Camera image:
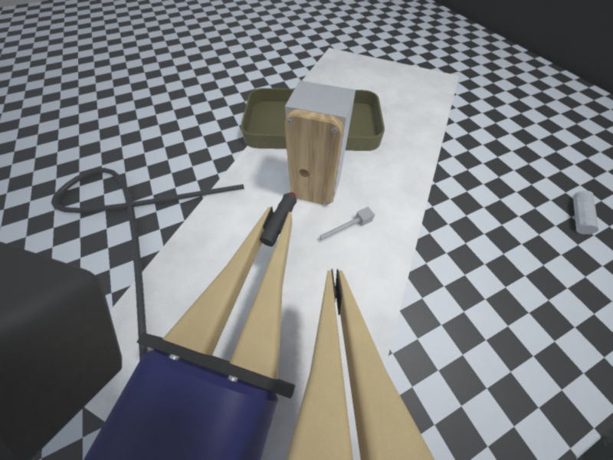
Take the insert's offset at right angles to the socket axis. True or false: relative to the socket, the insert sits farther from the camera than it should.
False
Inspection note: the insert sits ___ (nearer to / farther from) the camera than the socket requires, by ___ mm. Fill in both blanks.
Nearer to, 2 mm
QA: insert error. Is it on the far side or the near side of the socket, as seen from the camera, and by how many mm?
Near side, 2 mm
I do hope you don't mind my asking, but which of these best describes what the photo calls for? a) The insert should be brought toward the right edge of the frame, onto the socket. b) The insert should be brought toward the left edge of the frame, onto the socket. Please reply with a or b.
a
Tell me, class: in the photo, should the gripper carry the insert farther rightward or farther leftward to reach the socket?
It should carry it farther rightward.
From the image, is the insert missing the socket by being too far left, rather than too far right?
Yes
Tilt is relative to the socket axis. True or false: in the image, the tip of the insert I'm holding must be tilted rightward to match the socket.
False
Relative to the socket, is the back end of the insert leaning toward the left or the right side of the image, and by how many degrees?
Toward the left side, 5 degrees
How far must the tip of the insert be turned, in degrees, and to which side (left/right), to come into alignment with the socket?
5 degrees, left
